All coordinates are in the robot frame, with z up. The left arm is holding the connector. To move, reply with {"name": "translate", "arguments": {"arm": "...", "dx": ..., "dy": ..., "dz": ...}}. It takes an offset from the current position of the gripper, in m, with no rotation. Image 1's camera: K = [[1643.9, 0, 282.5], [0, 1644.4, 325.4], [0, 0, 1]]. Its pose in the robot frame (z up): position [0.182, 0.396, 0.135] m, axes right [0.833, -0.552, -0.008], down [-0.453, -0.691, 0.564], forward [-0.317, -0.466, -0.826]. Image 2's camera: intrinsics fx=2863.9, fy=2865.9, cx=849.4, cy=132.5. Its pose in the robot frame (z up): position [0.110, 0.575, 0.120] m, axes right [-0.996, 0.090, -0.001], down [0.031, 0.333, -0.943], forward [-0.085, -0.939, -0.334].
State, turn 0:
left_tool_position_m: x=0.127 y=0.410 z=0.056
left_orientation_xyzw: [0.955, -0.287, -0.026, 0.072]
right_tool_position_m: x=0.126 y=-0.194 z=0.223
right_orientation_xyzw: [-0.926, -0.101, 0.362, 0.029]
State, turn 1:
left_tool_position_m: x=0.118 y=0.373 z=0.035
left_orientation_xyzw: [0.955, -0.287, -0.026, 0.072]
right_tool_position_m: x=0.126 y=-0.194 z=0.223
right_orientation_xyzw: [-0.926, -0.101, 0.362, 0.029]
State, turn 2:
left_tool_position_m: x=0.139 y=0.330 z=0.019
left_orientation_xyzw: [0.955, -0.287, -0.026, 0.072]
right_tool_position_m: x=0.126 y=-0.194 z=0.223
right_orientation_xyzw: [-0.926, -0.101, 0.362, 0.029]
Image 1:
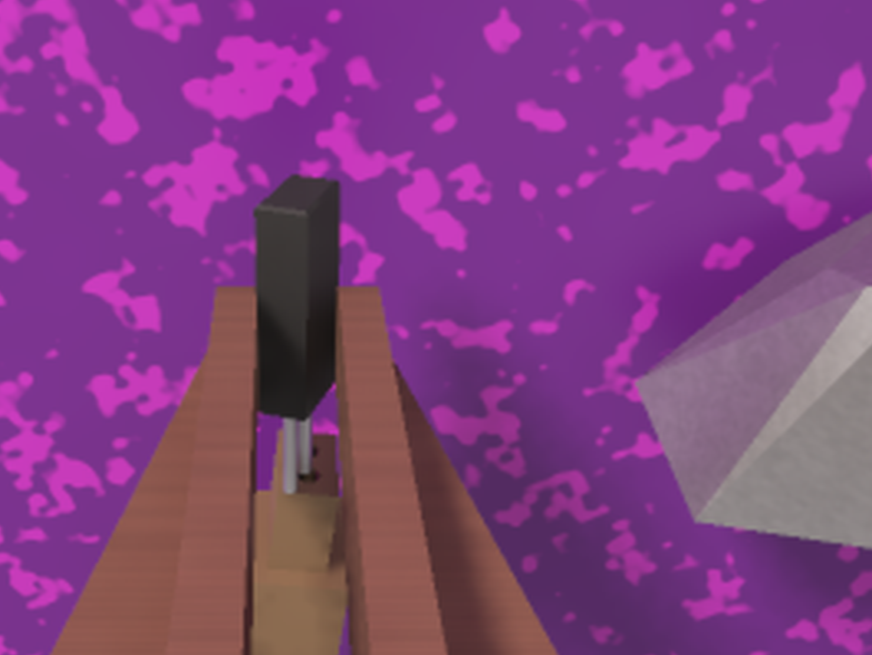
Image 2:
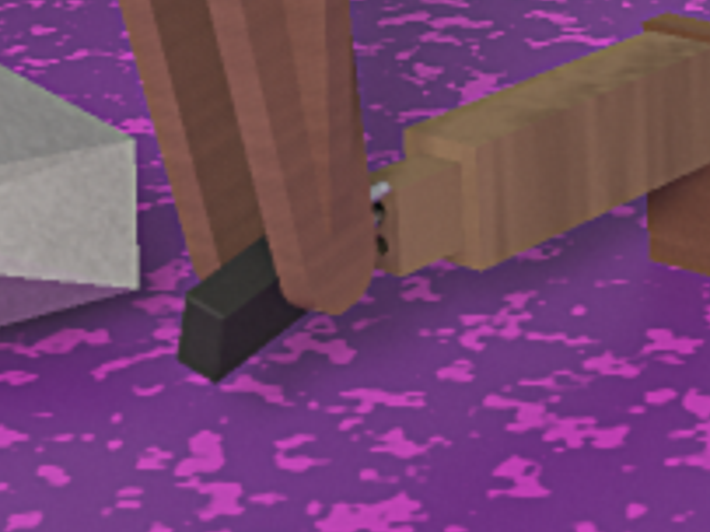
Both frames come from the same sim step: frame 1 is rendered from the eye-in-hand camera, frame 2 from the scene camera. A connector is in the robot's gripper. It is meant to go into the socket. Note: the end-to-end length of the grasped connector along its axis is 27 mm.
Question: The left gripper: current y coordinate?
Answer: 0.330
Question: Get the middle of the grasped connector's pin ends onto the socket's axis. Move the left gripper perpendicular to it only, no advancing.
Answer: {"name": "translate", "arguments": {"arm": "left", "dx": 0.001, "dy": -0.001, "dz": -0.003}}
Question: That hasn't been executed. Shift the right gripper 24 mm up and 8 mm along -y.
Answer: {"name": "translate", "arguments": {"arm": "right", "dx": 0.000, "dy": -0.008, "dz": 0.024}}
